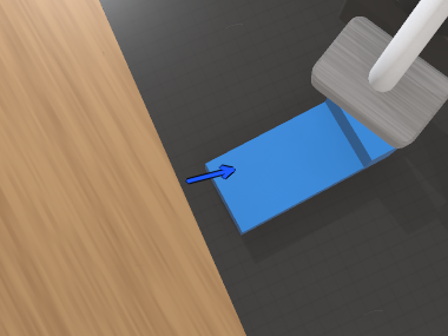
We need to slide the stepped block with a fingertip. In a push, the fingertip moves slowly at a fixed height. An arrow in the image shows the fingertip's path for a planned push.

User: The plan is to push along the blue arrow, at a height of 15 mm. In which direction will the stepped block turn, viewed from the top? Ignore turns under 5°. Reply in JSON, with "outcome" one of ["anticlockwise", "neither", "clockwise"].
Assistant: {"outcome": "neither"}

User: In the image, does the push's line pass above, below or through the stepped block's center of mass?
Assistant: Through it

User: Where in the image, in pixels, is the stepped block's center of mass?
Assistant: (312, 151)
